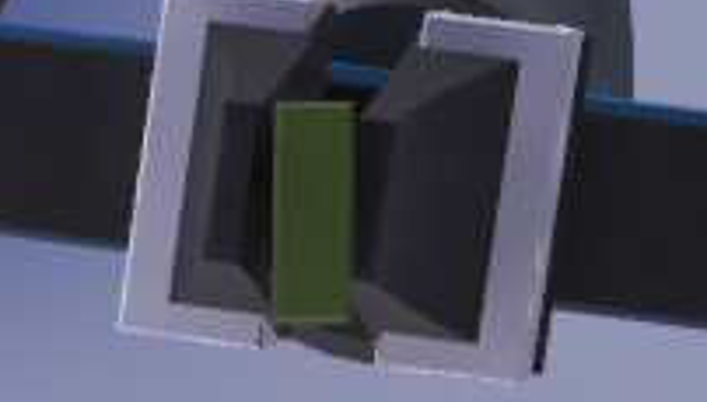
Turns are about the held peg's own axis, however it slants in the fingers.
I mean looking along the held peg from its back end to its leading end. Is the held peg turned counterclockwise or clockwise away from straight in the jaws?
clockwise

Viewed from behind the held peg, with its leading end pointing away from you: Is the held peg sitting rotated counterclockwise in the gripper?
no

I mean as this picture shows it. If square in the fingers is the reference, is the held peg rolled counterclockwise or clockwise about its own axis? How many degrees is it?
counterclockwise, 8°

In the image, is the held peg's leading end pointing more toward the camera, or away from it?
toward

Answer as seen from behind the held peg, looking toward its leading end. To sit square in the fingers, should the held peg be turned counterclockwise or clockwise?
counterclockwise
